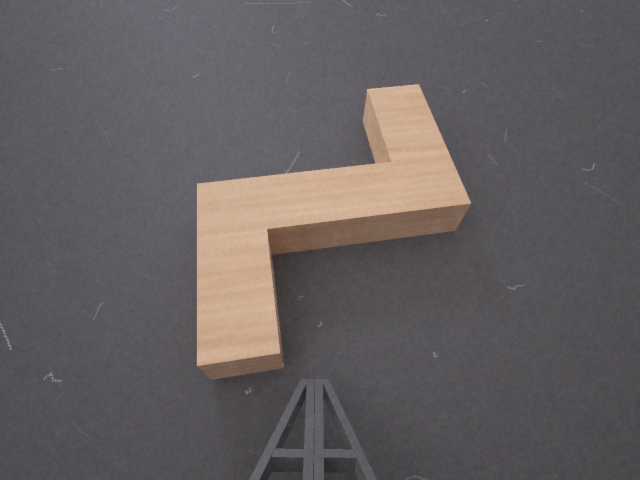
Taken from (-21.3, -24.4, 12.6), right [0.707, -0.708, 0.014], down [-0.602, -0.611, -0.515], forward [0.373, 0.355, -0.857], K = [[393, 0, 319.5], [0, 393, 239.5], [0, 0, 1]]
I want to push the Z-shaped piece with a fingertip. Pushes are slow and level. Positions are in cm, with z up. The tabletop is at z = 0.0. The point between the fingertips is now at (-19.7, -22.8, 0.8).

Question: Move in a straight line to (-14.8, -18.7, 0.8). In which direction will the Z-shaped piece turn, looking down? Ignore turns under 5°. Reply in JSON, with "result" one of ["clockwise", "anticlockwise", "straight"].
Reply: {"result": "straight"}

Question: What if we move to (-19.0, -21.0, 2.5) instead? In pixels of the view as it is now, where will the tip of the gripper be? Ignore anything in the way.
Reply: (288, 303)

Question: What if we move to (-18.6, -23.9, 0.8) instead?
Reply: (370, 385)

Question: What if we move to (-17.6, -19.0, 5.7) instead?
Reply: (267, 156)
